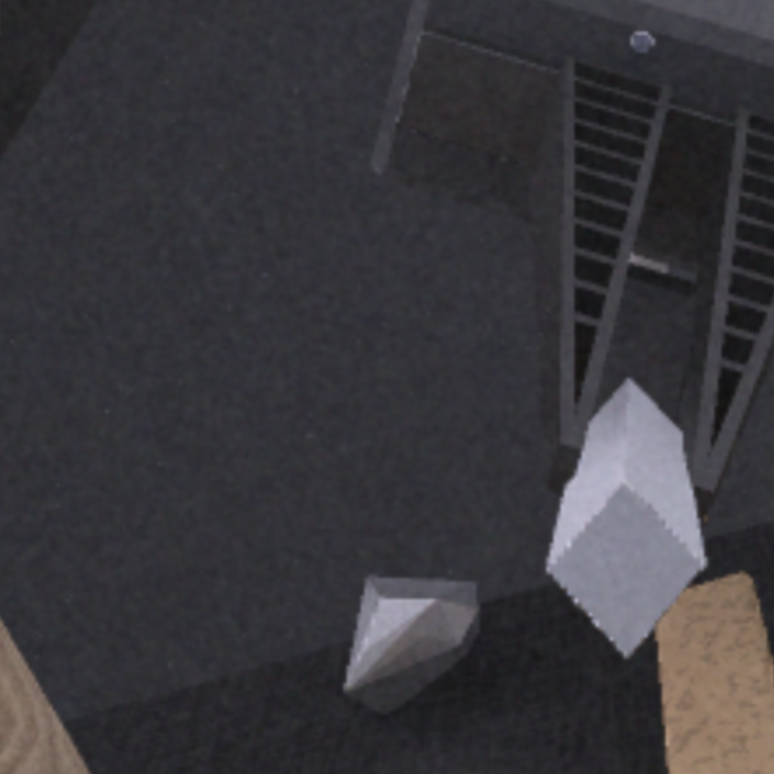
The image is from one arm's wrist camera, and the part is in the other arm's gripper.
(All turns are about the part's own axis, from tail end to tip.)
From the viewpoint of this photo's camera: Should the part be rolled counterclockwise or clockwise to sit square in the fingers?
counterclockwise
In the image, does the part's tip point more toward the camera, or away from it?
toward
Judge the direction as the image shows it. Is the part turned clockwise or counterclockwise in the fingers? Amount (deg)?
clockwise, 27°
